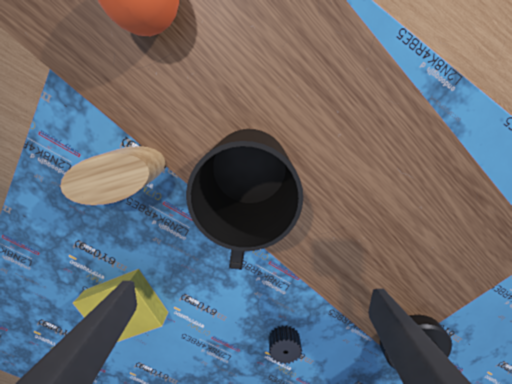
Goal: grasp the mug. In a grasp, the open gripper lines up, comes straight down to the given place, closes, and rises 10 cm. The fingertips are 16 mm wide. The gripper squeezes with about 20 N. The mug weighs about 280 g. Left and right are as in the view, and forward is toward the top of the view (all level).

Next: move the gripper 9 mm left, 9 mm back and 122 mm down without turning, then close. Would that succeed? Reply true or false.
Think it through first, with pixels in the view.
Open fingertips: (189, 207) and (302, 211)
Their height above the table: 70 mm
Way in: clear.
The fingers overlap it by 33 mm from their tips.
Width at the pads: 82 mm
Once gripped, the pads press on it about 20° from head-on.
Weight: about 280 g
Center of mass: (247, 184), 15 mm horizontally from the middle of where it's gripped
The pads can hold that.
Answer: true
